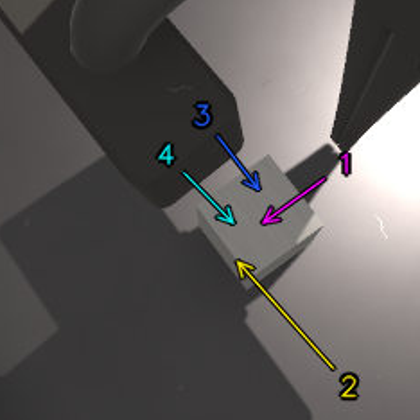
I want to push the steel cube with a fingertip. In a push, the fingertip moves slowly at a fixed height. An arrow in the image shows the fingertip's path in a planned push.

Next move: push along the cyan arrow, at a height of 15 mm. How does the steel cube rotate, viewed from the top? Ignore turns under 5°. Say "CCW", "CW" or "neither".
CCW
